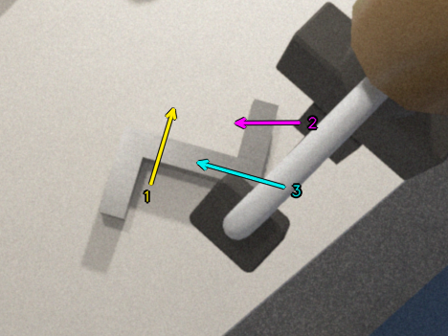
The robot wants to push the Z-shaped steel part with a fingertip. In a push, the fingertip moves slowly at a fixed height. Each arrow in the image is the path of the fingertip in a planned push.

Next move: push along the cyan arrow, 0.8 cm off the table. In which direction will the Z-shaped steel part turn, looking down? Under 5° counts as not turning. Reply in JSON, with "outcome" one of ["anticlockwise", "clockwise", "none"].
{"outcome": "none"}
